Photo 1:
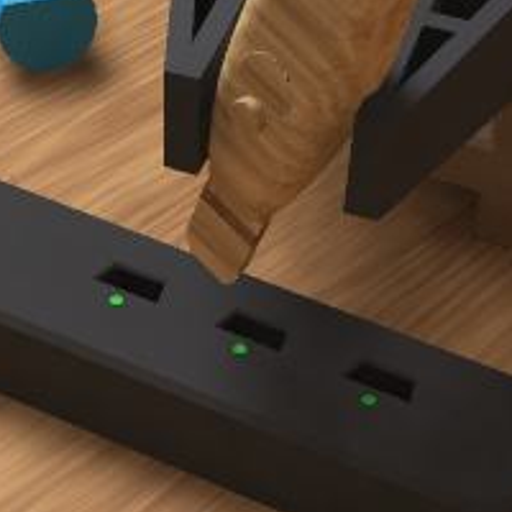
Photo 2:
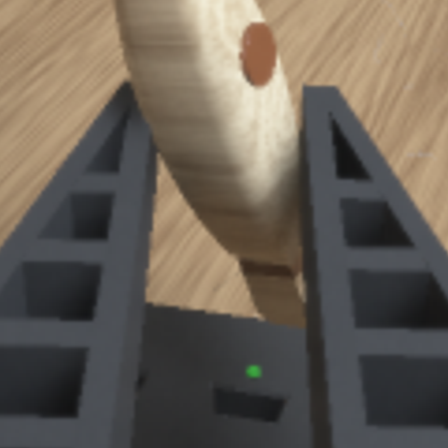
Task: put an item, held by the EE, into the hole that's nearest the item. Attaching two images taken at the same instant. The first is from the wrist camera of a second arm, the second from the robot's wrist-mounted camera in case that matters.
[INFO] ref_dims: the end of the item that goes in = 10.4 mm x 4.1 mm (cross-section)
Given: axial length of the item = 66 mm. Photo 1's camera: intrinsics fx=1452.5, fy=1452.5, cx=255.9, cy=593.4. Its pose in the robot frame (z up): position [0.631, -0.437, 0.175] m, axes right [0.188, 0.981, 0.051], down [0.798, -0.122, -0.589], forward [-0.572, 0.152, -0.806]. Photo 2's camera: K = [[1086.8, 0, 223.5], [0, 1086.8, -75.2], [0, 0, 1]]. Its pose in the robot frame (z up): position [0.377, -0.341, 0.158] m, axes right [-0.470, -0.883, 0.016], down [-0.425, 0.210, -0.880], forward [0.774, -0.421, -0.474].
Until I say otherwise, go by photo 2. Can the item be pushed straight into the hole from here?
No. Swing the item's rear end 17° right, pivoting on its leading end. Roll it 15° counterclockwise, as seen from its rear end. Move the item 6 mm left and 4 mm to the near side. Then guide it straight in.
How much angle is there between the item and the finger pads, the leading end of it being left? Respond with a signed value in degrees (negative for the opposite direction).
-17
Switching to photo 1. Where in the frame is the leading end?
(213, 263)
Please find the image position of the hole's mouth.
(256, 328)
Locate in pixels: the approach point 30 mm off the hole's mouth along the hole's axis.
(267, 168)
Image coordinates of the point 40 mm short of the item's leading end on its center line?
(308, 58)
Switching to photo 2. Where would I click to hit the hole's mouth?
(248, 403)
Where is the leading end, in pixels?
(292, 318)
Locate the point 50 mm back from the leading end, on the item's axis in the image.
(192, 34)
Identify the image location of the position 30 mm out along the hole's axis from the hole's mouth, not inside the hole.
(254, 255)
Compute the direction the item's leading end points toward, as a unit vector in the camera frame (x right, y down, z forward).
[0.28, 0.87, 0.40]
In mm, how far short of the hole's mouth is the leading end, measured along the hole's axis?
14 mm
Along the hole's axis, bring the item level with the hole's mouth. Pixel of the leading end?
(288, 383)
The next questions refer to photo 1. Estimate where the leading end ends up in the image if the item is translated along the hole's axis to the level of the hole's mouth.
(211, 334)
